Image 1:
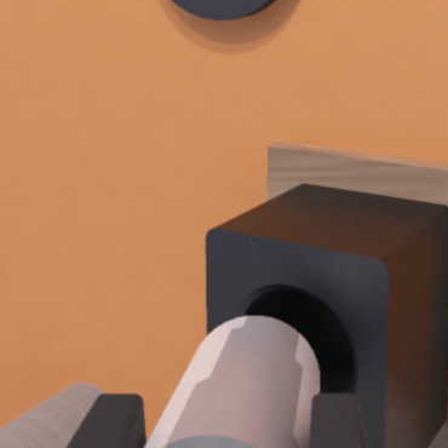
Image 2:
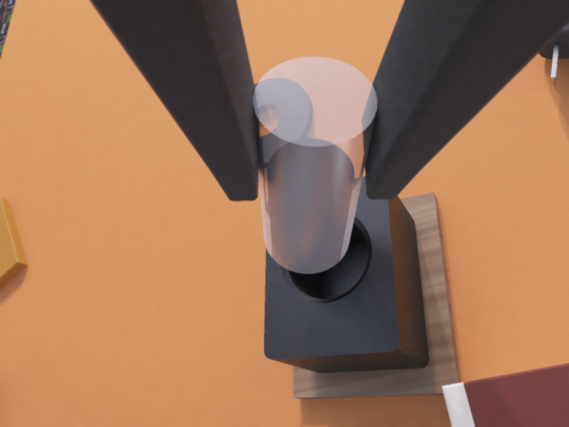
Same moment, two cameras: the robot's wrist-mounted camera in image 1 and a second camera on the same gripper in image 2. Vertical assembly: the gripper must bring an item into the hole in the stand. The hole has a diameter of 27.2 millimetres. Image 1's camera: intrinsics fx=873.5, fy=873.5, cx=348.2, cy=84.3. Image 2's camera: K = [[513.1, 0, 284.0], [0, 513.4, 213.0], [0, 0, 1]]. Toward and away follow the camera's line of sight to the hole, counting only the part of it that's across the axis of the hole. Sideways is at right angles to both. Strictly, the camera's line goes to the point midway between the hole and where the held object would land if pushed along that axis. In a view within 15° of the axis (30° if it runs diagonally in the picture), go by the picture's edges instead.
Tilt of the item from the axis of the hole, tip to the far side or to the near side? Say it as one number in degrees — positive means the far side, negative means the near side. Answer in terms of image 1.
25

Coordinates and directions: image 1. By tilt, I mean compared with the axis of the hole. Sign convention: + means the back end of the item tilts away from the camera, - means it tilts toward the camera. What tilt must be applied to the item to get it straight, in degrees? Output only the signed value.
+25

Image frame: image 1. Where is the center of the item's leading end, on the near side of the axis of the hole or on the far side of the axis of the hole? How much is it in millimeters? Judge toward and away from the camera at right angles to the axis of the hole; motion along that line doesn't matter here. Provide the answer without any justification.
Near side, 0.9 mm

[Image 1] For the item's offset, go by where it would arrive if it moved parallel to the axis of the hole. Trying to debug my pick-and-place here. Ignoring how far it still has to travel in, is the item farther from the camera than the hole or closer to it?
Closer

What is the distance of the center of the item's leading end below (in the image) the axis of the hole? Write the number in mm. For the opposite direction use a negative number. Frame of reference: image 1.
-1.0

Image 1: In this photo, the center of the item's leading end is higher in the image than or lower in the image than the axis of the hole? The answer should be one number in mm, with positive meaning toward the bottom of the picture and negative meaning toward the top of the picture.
-1.0

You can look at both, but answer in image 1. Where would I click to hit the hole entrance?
[290, 355]

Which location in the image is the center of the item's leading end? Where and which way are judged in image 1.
[255, 378]

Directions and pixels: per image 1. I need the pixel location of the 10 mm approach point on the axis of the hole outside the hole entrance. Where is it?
[265, 377]

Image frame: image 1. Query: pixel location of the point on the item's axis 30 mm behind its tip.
[235, 445]

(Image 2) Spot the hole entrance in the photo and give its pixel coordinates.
[324, 254]

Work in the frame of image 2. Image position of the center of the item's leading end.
[306, 236]

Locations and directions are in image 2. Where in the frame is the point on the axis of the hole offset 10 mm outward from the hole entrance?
[311, 244]

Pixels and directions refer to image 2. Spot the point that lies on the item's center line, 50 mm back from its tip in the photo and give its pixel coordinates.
[313, 118]

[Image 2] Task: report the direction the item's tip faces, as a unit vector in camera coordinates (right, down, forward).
[0.01, 0.54, 0.84]

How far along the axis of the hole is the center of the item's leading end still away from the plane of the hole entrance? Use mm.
13.5 mm

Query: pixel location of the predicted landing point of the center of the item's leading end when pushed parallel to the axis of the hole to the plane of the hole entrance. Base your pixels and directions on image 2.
[324, 250]

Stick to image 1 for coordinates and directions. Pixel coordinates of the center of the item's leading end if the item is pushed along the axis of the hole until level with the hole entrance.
[290, 349]
